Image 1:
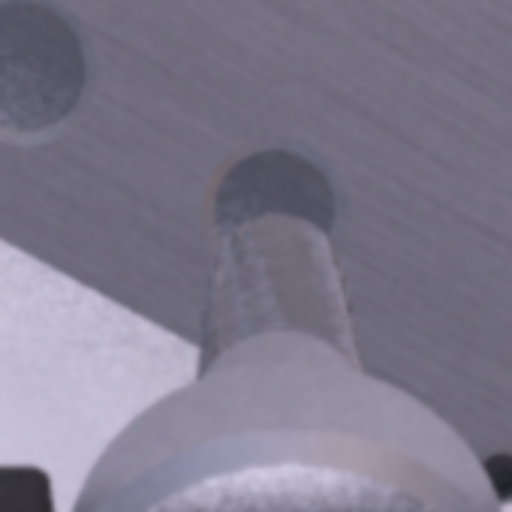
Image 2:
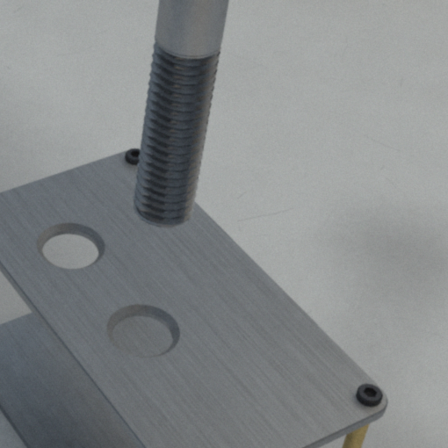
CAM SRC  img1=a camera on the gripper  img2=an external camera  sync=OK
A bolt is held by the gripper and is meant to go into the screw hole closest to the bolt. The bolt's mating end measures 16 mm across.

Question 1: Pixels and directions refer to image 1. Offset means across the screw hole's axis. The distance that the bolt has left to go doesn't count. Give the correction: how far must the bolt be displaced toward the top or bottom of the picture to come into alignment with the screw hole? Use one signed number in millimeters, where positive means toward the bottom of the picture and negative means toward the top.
+1 mm
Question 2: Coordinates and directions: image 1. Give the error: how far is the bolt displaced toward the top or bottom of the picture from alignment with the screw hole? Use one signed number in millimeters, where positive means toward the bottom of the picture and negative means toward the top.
-1 mm
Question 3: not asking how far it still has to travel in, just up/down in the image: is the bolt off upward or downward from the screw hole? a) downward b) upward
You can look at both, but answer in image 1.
b
